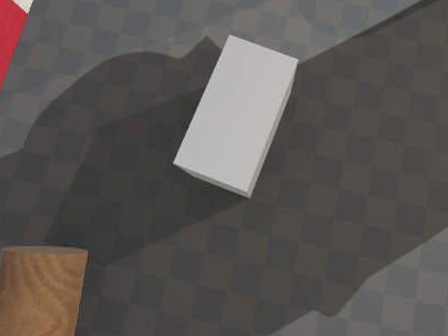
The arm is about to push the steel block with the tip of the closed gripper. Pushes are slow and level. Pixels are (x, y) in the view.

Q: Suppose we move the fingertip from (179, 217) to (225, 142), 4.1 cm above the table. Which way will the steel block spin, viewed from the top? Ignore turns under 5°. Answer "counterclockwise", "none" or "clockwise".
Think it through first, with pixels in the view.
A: In the view, it goes mostly up.
The center of mass is at (240, 123). Projected to the push's height, it's at (239, 118).
The push's line passes through the center of mass.
Pushing up, through the center of mass, slides it with almost no turn.
Answer: none
